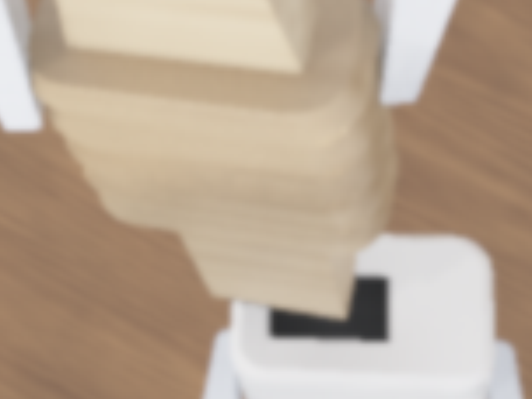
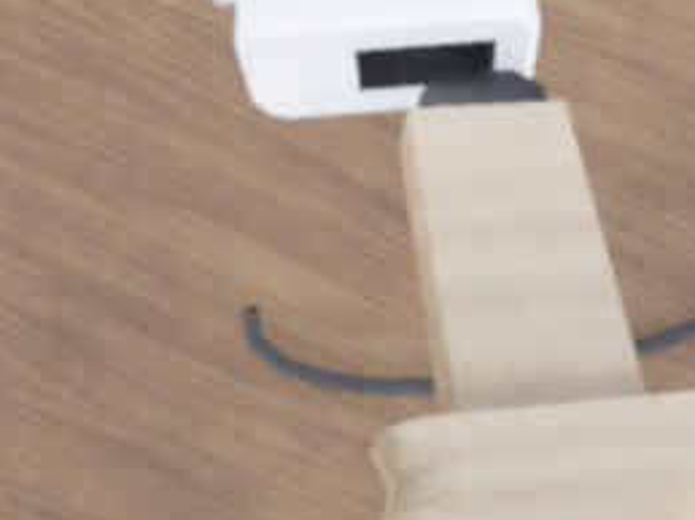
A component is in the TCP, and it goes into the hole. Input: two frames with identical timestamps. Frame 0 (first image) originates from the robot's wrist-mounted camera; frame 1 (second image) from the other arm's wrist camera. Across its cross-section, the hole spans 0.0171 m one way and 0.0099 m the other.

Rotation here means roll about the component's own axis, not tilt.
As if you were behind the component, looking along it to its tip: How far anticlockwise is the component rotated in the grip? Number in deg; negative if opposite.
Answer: -17.2
